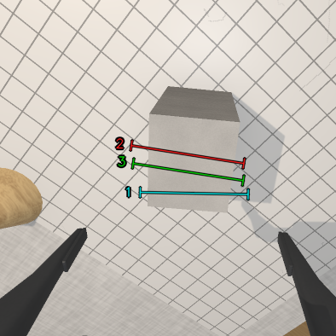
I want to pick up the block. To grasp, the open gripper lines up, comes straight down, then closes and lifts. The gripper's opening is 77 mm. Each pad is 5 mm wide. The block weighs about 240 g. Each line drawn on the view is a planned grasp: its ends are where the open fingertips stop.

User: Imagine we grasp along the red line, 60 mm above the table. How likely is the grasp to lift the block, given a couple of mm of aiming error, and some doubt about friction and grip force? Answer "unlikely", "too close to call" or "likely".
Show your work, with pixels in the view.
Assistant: Open fingertips: (131, 145) and (243, 163)
Way in: clear.
The fingers overlap it by 17 mm from their tips.
Width at the pads: 53 mm
Once gripped, the pads press on it about 5° from head-on.
Weight: about 240 g
Center of mass: (194, 142), 1 mm horizontally from the middle of where it's gripped
The pads can hold that.
Answer: likely
